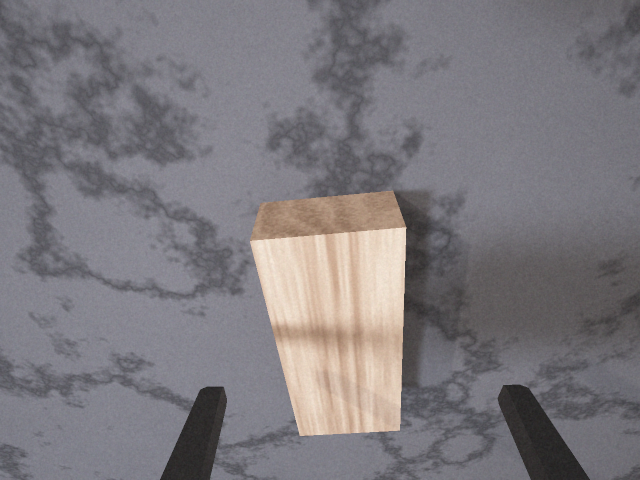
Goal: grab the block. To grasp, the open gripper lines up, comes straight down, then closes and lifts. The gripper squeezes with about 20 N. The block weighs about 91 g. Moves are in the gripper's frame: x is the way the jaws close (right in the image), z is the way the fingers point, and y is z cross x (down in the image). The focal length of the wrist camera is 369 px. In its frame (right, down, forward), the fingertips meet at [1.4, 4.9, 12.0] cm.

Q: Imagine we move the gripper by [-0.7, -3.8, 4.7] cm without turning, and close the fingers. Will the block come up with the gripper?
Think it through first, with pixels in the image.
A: Open fingertips: [217, 219] and [457, 217]
Their height above the table: 0.6 cm
Way in: clear.
The fingers overlap it by 2.0 cm from their tips.
Width at the pads: 4.9 cm
Once gripped, the pads press on it head-on.
Weight: about 91 g
Center of mass: [339, 331], 5.4 cm horizontally from the middle of where it's gripped
The pads can hold that.
Answer: Yes.
